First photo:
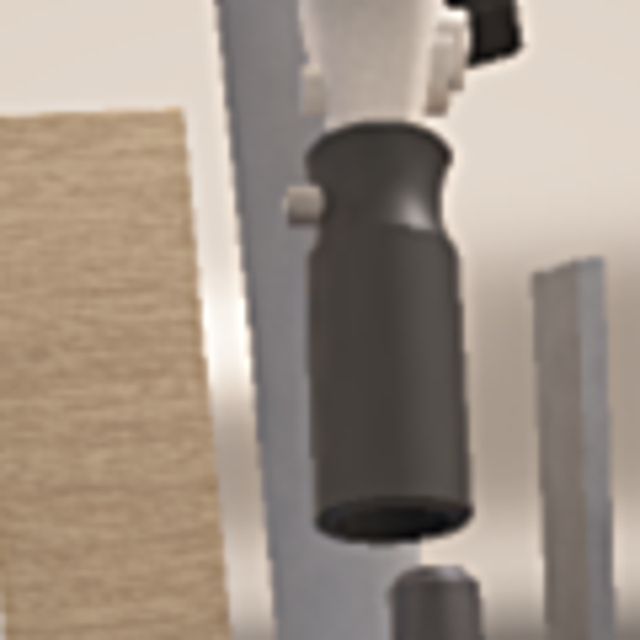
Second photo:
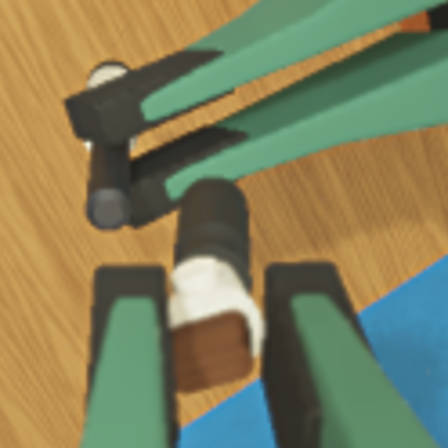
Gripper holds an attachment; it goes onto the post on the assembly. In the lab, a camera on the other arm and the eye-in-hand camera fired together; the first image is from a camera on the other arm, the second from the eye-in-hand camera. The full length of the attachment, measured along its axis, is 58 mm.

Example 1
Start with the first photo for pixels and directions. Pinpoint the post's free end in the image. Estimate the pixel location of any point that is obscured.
(432, 569)

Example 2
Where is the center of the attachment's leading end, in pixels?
(393, 524)

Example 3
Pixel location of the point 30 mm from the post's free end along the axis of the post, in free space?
(411, 266)

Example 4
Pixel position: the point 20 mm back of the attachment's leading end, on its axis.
(383, 297)

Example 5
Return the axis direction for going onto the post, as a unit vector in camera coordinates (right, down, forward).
[0.06, 1.00, -0.08]

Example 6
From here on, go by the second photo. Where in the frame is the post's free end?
(108, 213)

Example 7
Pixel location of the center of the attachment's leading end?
(213, 208)

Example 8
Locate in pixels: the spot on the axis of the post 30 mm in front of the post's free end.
(106, 283)

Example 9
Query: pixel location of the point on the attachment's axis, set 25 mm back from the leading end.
(212, 263)

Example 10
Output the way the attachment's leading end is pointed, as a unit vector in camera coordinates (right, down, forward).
[0.08, -0.34, 0.94]

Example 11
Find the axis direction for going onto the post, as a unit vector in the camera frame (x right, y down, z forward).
[-0.03, -0.34, 0.94]

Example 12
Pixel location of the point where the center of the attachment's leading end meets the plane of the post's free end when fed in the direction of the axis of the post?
(213, 206)

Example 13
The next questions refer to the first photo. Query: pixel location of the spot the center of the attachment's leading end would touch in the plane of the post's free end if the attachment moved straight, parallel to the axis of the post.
(393, 533)

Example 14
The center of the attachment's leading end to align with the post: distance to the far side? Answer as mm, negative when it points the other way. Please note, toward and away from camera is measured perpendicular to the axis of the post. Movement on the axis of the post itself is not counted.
19.9

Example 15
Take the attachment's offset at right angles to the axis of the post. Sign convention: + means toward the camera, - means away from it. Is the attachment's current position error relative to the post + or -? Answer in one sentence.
The error is +.

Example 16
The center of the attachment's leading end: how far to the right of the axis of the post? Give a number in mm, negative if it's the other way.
-3.2

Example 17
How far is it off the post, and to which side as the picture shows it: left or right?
3.2 mm to the left

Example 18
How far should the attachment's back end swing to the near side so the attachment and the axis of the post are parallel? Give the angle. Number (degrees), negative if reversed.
6

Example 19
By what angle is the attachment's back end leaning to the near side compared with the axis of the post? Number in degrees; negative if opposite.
-6
